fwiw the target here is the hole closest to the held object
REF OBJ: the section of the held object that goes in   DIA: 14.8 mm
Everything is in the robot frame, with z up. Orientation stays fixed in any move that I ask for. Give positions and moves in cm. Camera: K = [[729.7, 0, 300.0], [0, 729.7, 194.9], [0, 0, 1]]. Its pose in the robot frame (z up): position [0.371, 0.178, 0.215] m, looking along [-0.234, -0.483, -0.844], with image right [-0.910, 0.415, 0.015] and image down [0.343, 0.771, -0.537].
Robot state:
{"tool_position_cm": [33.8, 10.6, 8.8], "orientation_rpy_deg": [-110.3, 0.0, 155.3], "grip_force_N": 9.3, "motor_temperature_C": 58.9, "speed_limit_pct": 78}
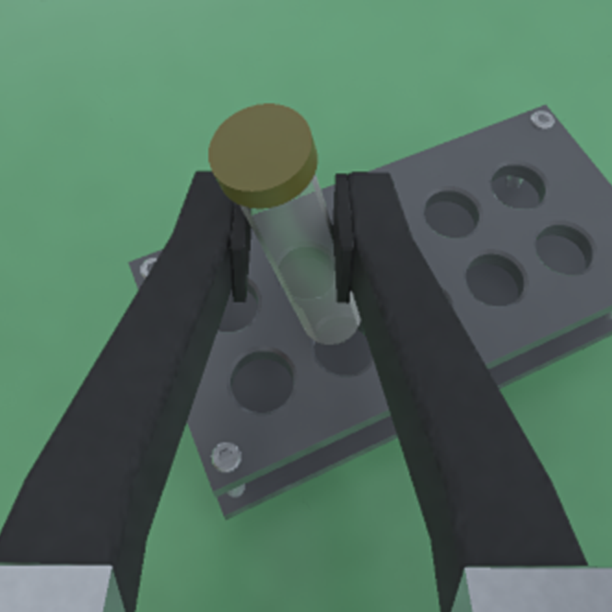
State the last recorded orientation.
[-110.3, 0.0, 155.3]
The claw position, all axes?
[33.8, 10.6, 8.8]
